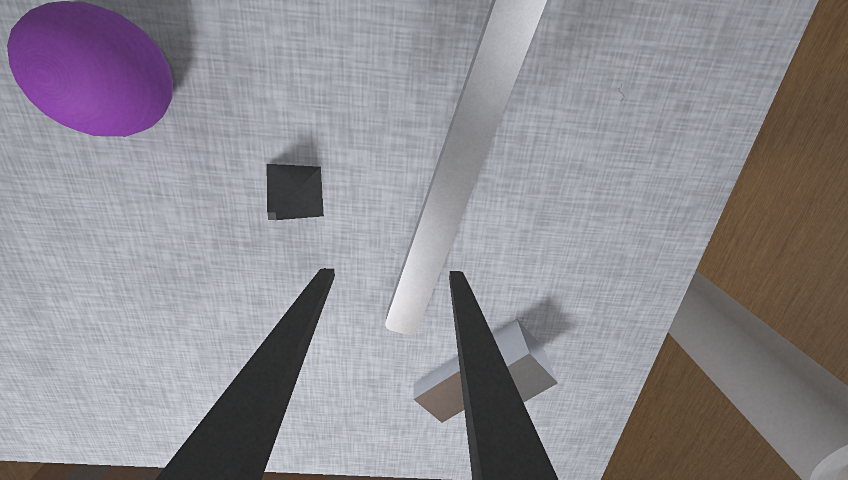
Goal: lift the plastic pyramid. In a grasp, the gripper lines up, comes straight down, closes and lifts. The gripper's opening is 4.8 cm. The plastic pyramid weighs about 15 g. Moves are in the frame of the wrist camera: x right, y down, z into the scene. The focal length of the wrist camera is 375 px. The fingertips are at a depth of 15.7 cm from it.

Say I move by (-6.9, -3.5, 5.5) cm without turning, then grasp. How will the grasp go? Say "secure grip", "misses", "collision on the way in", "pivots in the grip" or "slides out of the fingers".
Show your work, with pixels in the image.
Open fingertips: (236, 200) and (321, 203)
Their height above the table: 2.1 cm
Way in: clear.
The fingers overlap it by 2.1 cm from their tips.
Width at the pads: 1.8 cm
Once gripped, the pads press on it about 20° from head-on.
Weight: about 15 g
Center of mass: (290, 197), 0.0 cm horizontally from the middle of where it's gripped
The pads can hold that.
Answer: secure grip
